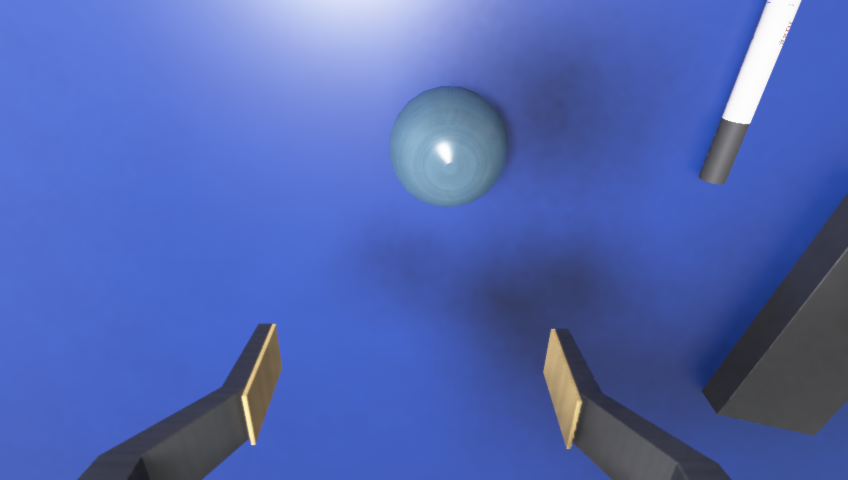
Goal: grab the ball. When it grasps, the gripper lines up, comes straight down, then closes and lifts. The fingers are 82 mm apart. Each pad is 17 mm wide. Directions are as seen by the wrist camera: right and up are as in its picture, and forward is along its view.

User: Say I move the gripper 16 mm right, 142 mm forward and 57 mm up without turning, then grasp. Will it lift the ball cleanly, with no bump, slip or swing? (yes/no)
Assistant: no

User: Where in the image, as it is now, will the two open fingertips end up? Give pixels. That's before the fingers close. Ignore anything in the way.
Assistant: (376, 199) and (515, 201)

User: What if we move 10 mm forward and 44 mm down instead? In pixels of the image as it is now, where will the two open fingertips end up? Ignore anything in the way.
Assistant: (288, 475) and (539, 478)

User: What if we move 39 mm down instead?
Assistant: (279, 474) and (546, 478)
